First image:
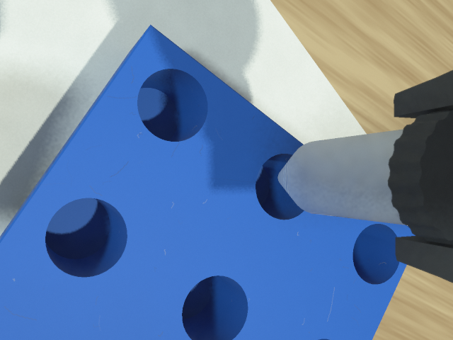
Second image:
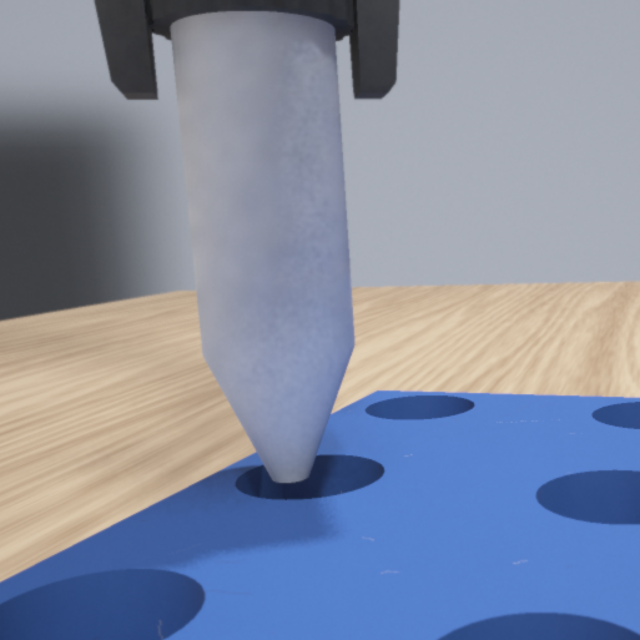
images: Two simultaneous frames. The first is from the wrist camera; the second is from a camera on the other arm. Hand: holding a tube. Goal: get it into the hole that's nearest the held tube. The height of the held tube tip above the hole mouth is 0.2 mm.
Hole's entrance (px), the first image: [285, 186]
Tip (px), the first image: [284, 177]
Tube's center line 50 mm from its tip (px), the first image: [359, 177]
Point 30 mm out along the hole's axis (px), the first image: [325, 187]
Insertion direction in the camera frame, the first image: [-0.39, 0.02, 0.92]
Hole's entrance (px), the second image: [311, 475]
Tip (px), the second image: [290, 477]
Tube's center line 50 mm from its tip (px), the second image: [269, 218]
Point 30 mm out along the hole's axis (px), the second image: [299, 324]
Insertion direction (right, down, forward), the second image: [0.04, 0.98, 0.18]
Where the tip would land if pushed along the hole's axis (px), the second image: [290, 477]
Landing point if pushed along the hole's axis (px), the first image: [284, 177]
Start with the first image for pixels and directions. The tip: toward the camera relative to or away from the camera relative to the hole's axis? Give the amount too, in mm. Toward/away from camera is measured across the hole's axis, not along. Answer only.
0 mm
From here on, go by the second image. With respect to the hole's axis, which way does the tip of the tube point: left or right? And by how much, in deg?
0°
